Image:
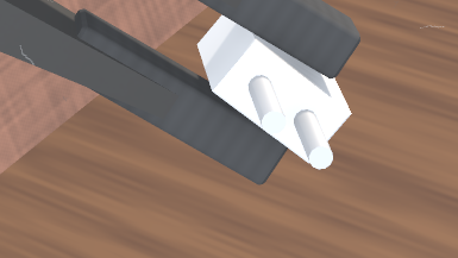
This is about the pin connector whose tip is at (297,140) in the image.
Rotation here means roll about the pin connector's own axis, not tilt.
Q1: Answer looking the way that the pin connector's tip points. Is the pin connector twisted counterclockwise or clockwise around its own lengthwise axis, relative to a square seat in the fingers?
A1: counterclockwise
